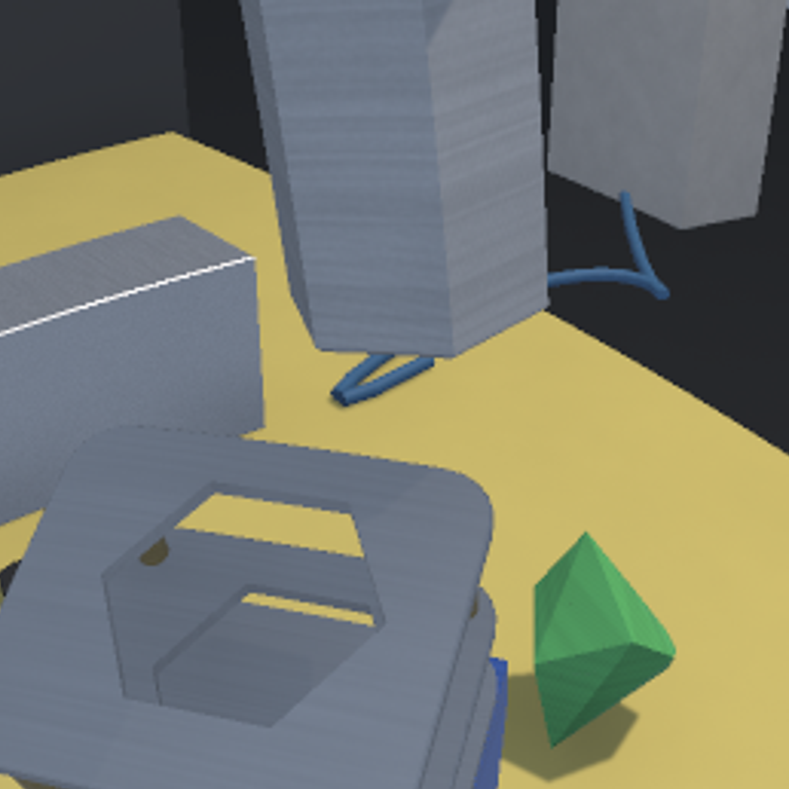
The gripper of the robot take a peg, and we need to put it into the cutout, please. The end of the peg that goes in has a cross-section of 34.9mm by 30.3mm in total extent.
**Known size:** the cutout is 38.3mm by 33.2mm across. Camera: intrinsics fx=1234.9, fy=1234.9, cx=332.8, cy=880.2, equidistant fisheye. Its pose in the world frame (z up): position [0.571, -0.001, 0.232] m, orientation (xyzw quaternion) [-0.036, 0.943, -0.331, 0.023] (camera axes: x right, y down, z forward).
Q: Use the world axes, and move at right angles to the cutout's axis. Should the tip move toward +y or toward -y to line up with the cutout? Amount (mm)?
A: 35.7 mm +y

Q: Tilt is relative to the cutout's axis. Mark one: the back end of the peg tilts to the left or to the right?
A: right

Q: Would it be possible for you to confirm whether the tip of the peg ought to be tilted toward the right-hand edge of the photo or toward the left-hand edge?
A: It ought to be tilted toward the right-hand edge.

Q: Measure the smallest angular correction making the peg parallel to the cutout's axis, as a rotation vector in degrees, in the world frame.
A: [-18, -1, 2]

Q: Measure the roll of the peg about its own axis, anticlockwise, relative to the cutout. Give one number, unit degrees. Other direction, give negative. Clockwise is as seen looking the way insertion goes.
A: 1

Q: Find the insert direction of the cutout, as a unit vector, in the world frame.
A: [-0.08, -0.35, -0.93]

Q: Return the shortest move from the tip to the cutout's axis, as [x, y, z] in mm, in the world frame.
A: [21.5, 35.7, -15.2]

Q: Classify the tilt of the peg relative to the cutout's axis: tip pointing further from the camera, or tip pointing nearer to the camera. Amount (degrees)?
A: 18° nearer

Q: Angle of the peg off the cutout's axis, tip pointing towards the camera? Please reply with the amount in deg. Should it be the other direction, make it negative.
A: 18

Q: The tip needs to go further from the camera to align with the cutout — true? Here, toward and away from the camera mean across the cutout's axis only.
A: no

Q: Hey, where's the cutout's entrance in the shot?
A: (238,596)

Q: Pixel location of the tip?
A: (416,304)

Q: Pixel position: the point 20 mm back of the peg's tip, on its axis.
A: (402,165)

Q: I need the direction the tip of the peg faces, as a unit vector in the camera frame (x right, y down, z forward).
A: [0.12, 0.59, 0.79]

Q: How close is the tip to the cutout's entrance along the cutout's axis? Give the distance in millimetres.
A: 11.3 mm

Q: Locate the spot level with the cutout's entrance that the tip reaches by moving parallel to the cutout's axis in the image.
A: (422,360)

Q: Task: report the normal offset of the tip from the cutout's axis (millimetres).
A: 44.4
